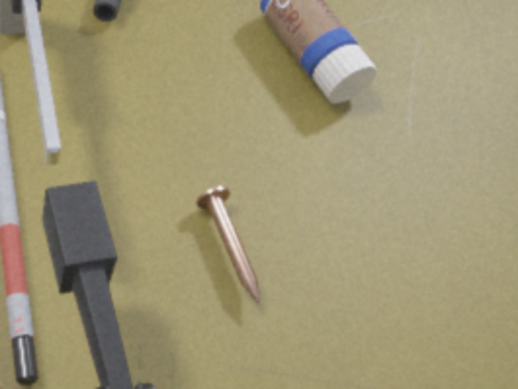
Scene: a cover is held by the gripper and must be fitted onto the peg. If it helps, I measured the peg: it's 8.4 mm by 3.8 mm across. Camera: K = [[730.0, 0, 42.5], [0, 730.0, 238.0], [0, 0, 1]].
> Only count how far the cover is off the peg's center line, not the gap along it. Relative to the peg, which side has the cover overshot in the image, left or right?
Right
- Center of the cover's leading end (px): (68, 201)
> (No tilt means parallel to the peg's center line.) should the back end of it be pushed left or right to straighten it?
left
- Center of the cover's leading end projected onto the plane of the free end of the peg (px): (61, 165)
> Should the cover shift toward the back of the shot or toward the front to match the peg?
Toward the front
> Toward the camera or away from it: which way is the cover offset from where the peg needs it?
Away
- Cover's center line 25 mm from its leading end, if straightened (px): (80, 277)
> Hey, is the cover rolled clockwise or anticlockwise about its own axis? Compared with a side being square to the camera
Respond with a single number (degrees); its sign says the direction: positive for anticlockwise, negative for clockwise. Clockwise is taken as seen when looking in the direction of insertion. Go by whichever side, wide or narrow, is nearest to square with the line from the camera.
-12
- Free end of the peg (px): (53, 158)
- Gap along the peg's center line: 12.9 mm
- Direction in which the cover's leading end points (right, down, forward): [-0.21, -0.87, 0.45]
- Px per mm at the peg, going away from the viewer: 1.9
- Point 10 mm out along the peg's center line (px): (58, 186)
